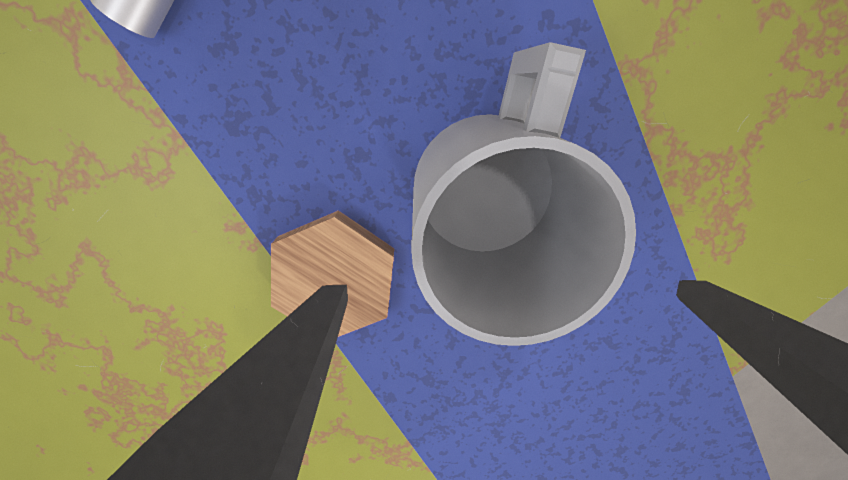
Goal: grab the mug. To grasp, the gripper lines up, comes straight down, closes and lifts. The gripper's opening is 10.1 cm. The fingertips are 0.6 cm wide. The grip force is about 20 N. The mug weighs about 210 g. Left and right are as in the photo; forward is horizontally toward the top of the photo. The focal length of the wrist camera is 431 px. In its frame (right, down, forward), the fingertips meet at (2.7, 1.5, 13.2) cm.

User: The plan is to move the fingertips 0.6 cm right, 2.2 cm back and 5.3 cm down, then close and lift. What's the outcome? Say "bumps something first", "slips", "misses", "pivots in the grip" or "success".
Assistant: slips

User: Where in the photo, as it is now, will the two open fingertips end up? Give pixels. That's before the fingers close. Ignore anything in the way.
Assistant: (383, 281) and (613, 278)

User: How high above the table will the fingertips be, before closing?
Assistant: 5.4 cm

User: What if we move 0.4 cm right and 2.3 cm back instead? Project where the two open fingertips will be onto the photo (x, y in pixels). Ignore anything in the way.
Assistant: (363, 355) and (674, 351)

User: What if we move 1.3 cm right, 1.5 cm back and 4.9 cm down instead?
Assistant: (399, 270) and (636, 267)

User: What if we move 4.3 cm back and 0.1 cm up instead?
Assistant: (354, 409) and (653, 404)

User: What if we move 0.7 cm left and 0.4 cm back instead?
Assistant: (326, 304) and (653, 299)

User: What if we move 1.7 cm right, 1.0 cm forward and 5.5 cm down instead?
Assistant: (407, 208) and (649, 206)

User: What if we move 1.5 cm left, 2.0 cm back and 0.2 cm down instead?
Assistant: (306, 343) and (616, 338)

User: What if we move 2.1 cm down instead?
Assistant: (356, 264) and (643, 260)
